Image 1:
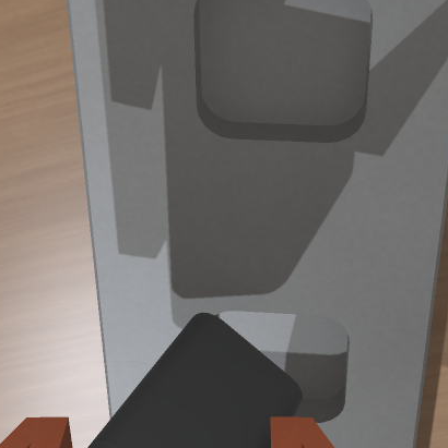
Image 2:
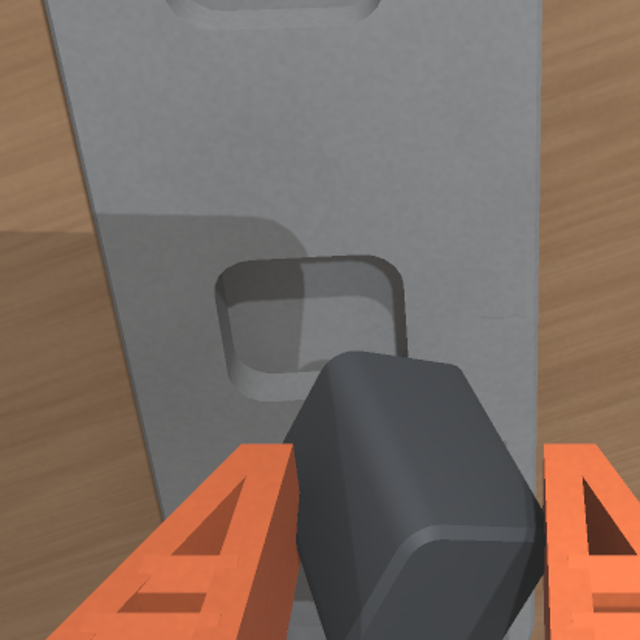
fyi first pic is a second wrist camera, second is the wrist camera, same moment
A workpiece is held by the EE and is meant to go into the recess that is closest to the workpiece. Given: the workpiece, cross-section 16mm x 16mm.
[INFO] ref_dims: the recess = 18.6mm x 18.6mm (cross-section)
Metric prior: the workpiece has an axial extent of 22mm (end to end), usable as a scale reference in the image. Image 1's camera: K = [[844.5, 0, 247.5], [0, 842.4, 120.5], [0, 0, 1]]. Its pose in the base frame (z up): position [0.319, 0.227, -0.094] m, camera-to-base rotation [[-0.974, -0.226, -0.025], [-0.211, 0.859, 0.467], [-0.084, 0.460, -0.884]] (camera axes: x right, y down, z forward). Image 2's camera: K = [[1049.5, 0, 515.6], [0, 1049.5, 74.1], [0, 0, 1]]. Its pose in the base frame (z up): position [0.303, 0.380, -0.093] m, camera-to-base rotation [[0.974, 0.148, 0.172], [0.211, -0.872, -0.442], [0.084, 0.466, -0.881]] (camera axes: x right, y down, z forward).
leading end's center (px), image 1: (228, 379)
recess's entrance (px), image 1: (275, 368)
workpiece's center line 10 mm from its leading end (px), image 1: (188, 437)
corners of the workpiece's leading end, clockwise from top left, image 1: (208, 308), (305, 389), (246, 445), (157, 370)
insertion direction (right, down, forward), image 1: [0.08, -0.46, 0.88]
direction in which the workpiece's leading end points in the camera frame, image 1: [0.42, -0.41, 0.81]
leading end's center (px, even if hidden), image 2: (367, 417)
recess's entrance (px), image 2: (314, 330)
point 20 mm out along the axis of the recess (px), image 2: (294, 491)
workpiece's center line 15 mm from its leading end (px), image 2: (421, 537)
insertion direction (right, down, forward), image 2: [-0.08, -0.47, 0.88]
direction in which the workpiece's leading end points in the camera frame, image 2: [-0.42, -0.44, 0.79]
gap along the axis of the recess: 7.3 mm
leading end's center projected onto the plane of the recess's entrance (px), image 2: (370, 364)
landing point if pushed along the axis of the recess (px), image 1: (234, 337)
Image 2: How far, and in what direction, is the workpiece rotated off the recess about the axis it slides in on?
31 degrees clockwise
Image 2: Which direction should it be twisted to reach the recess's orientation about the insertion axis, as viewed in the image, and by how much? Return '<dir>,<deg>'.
counterclockwise,31
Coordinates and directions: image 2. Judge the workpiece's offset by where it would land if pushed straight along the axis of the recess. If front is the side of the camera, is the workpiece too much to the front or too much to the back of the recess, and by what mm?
Too much to the back, 4.1 mm.
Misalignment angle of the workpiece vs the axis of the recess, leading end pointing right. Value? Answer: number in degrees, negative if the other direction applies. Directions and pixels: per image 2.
-20
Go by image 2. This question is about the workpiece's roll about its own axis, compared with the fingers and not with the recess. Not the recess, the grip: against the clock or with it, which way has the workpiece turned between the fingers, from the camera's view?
with
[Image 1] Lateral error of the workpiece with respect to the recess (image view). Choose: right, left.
Left
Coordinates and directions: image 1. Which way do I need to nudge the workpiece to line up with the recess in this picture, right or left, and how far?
Right, 5.7 mm
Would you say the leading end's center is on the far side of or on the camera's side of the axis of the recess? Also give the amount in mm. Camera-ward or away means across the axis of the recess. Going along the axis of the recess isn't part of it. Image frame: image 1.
4.5 mm to the camera's side
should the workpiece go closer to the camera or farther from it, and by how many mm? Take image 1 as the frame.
farther from the camera, 4.5 mm
